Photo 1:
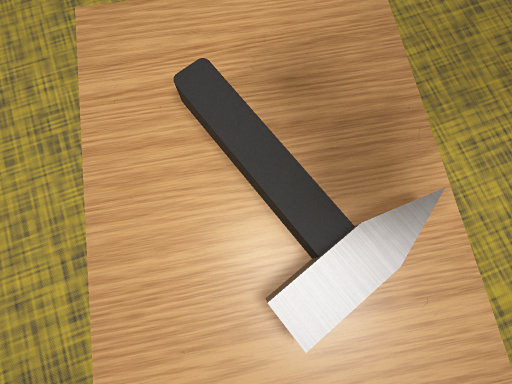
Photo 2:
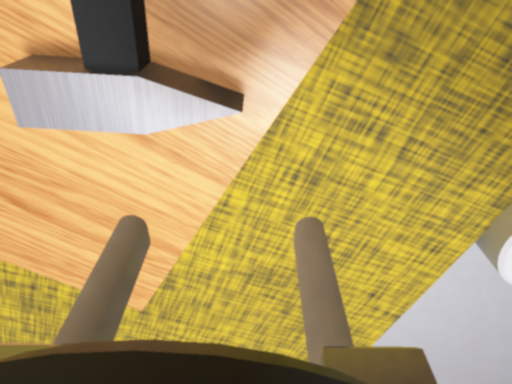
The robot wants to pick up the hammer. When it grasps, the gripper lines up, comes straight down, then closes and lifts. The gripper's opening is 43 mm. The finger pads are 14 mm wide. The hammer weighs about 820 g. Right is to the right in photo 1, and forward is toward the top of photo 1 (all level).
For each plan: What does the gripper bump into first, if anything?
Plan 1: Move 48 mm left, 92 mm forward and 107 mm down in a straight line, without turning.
Nothing
